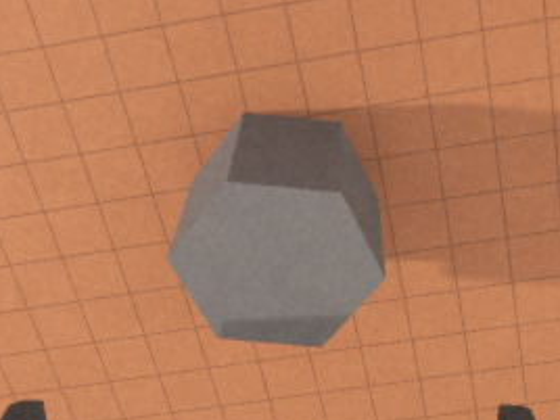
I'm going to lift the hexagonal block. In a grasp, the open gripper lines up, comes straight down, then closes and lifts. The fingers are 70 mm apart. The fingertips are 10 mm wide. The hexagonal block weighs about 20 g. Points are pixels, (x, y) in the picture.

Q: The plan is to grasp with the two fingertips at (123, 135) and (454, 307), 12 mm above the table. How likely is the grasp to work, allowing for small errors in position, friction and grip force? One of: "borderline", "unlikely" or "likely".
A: likely
